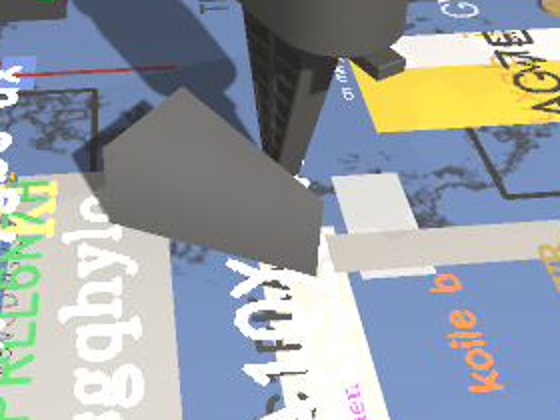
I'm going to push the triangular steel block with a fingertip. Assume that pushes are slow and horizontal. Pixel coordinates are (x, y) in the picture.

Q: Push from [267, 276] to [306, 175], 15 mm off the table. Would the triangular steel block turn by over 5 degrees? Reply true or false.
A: true
